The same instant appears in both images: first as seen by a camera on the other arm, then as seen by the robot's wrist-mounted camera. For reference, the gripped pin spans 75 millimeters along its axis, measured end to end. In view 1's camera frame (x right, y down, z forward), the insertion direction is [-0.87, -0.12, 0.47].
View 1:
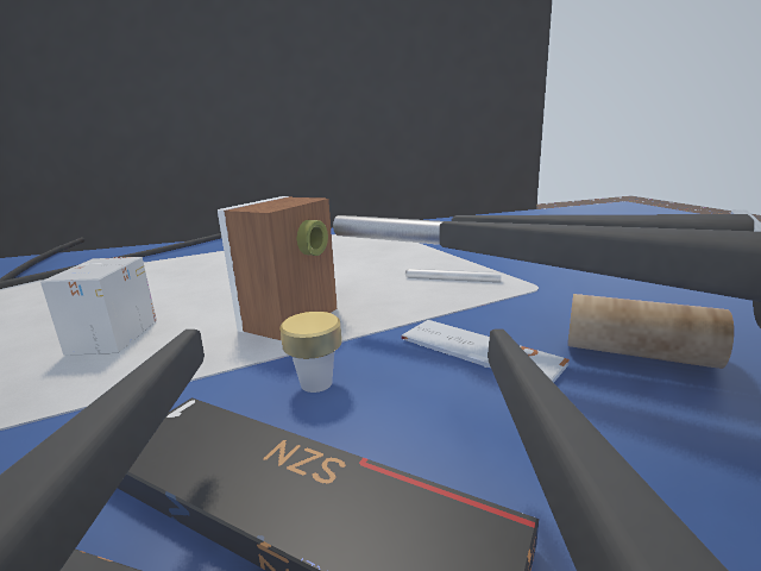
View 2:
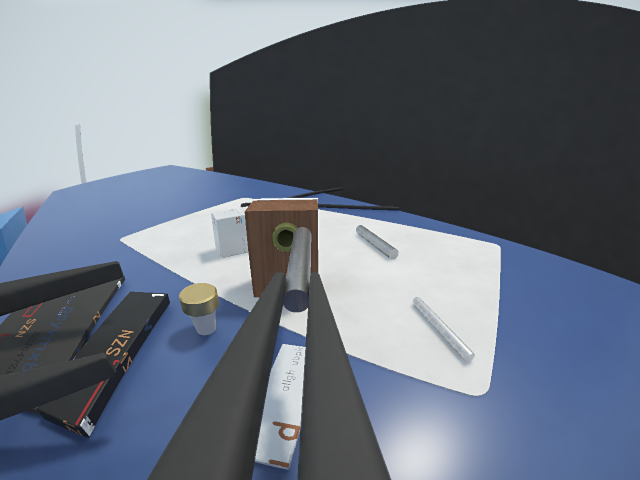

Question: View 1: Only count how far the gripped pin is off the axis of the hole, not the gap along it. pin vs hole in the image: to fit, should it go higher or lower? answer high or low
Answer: low

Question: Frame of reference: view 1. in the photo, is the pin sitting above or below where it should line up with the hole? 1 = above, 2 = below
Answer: 1

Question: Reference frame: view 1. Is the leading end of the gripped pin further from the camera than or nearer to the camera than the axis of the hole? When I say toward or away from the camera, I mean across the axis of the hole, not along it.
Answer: further

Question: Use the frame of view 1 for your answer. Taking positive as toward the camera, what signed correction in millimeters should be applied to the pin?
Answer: +9.7 mm
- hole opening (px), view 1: (318, 238)
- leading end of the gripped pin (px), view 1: (339, 225)
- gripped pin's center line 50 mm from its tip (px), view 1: (422, 231)
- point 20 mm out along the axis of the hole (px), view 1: (349, 241)
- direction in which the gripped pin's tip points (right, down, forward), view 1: [-0.87, -0.12, 0.47]
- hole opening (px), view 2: (286, 239)
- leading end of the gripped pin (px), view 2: (302, 235)
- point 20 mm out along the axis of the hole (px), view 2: (283, 251)
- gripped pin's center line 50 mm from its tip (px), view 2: (298, 272)
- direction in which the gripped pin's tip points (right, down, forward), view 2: [-0.02, -0.38, 0.93]
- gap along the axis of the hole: 6.4 mm
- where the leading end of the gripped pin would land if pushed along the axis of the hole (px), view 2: (302, 232)
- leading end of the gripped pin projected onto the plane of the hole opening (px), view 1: (329, 225)
